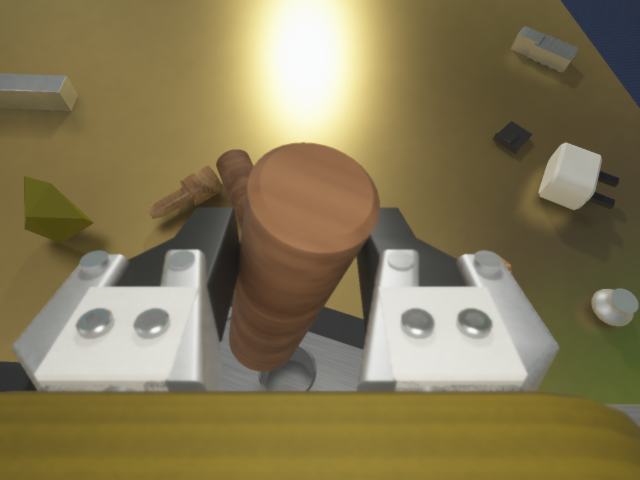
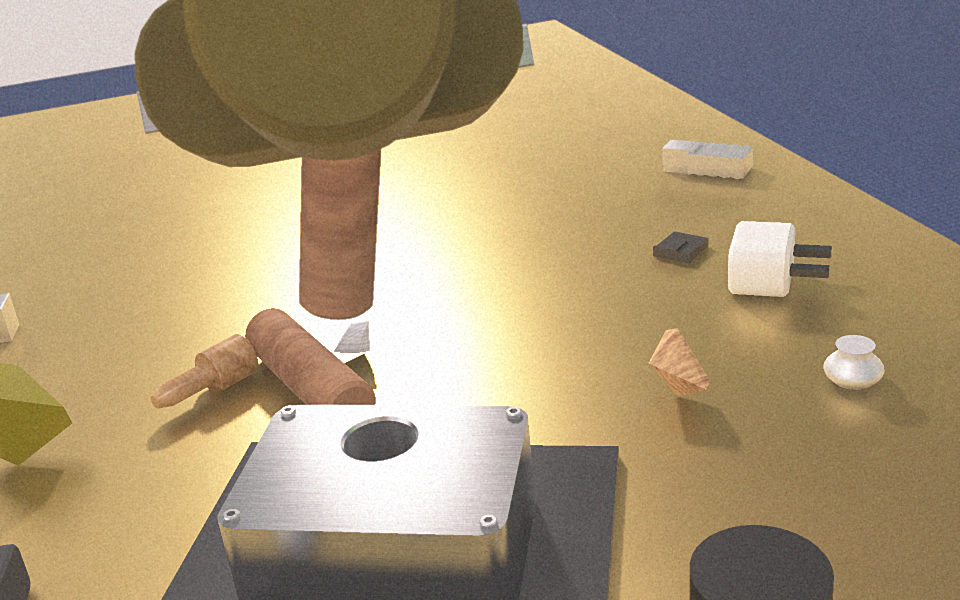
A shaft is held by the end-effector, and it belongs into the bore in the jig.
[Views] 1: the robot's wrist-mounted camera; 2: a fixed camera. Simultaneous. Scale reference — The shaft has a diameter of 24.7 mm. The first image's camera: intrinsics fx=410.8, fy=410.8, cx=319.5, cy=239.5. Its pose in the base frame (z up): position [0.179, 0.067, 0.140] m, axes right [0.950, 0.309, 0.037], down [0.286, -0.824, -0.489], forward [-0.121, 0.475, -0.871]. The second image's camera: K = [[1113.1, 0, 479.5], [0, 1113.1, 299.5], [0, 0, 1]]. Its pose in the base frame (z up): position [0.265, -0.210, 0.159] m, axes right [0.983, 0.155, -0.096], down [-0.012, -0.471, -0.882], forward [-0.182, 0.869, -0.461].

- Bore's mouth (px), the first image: (287, 369)
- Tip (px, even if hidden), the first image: (263, 338)
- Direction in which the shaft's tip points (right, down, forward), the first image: [-0.22, 0.50, 0.84]
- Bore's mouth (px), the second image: (379, 438)
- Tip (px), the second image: (335, 306)
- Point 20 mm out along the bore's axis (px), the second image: (371, 390)
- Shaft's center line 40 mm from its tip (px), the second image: (340, 192)
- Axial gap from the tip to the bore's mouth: 54 mm
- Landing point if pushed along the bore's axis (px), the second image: (359, 441)
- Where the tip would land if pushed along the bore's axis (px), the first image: (272, 370)

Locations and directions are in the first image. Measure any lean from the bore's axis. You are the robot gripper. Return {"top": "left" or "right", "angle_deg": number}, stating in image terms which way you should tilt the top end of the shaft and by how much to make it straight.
{"top": "left", "angle_deg": 10.8}

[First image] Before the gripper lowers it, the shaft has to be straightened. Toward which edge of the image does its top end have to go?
Left

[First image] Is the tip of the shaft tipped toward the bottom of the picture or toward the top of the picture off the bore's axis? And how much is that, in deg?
Down, 1.3°

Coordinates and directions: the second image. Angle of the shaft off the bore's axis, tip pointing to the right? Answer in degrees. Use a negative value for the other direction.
-10.9
